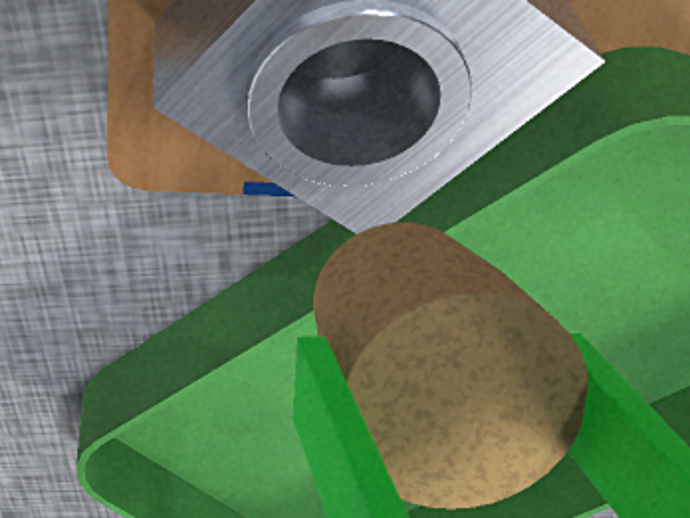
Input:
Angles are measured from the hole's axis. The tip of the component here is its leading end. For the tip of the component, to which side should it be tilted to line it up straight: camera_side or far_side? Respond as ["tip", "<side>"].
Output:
["tip", "camera_side"]

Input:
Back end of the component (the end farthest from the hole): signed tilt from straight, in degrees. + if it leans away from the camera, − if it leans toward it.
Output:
-18°

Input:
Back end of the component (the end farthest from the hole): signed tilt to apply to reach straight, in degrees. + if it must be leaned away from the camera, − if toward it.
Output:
18°

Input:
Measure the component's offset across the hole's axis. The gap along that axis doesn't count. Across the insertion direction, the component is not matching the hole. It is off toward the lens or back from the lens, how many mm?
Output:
Back from the lens, 4.4 mm.

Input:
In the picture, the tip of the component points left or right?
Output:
left

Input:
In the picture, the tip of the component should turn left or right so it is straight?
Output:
right

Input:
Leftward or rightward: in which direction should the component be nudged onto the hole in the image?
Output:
Rightward
